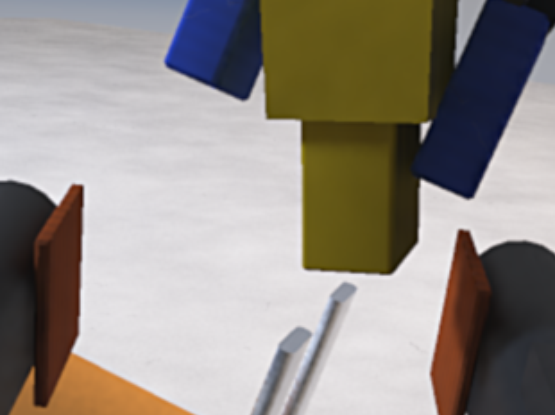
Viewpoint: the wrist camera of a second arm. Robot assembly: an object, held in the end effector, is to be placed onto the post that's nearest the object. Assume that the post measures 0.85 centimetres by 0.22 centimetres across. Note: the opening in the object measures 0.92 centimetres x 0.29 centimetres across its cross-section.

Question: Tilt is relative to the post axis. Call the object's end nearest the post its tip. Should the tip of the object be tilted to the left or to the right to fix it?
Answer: The tip should be tilted to the left.
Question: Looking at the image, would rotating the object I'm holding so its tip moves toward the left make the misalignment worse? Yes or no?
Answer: No
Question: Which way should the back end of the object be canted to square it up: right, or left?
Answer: It should be canted right.
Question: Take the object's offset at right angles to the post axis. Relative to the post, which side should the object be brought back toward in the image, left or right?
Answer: Left
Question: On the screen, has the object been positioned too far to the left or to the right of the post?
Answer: It has been positioned too far to the right.
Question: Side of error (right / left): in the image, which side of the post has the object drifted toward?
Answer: Right
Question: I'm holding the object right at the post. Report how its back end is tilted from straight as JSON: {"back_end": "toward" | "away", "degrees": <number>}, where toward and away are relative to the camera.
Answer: {"back_end": "away", "degrees": 4}
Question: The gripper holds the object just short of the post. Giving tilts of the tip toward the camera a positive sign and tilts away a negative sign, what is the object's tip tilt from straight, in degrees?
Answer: +4°
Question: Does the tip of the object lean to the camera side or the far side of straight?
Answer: It leans to the camera side, by 4°.
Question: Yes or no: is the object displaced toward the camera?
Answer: Yes
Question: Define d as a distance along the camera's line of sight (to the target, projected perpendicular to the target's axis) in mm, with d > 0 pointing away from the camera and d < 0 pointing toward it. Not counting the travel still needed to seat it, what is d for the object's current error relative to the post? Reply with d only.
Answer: -1.8
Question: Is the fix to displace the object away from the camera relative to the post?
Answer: Yes
